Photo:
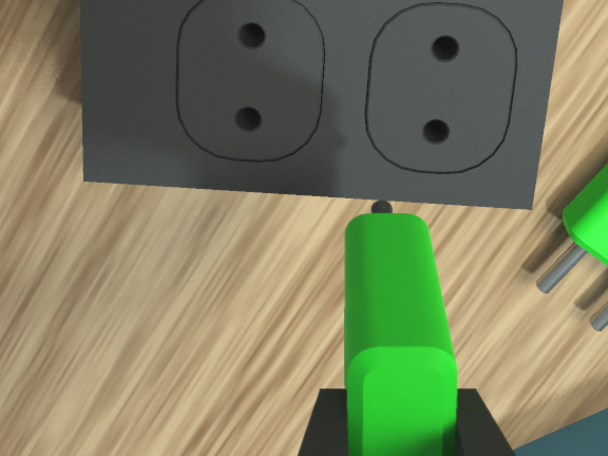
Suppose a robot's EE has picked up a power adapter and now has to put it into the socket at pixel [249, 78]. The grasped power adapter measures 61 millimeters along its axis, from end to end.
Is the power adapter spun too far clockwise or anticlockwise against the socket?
anticlockwise

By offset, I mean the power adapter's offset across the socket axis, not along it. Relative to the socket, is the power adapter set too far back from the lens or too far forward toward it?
Too far back from the lens, 26.5 mm.

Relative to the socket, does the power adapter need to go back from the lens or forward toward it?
Forward toward the lens, 26.5 mm.

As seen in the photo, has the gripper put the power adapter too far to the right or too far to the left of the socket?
It has put it too far to the right.

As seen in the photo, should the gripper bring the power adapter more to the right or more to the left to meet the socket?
It should bring it more to the left.

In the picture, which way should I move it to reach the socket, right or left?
left

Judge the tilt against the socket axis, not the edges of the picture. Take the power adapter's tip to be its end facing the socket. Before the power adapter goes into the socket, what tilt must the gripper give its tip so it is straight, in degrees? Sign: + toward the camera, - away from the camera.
+2°

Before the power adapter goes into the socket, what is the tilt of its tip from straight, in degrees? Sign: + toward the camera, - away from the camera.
-2°
